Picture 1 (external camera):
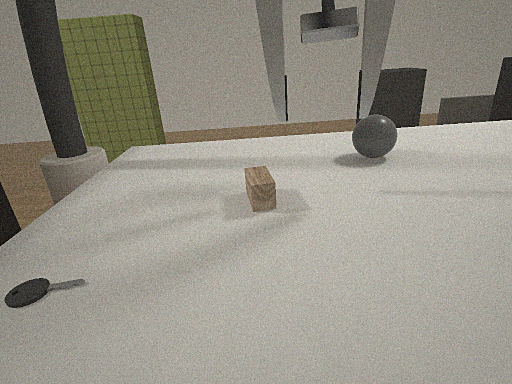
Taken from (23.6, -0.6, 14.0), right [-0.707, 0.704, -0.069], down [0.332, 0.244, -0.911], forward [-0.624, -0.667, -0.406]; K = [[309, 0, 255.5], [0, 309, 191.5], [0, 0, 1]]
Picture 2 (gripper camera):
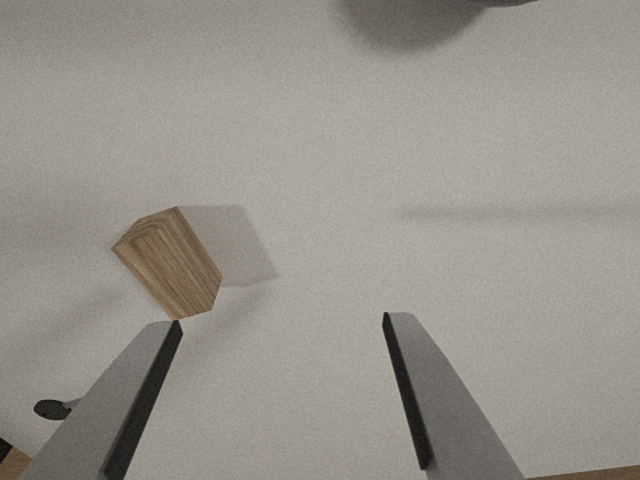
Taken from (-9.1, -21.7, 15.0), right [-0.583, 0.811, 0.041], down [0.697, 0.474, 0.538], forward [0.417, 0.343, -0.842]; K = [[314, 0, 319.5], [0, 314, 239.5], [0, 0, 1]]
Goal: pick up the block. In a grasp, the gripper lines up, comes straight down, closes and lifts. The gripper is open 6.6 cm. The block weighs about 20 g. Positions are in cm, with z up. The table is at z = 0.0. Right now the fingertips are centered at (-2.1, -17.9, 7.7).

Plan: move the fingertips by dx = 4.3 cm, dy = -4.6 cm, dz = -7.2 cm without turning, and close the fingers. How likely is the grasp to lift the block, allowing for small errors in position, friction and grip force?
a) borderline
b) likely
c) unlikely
b
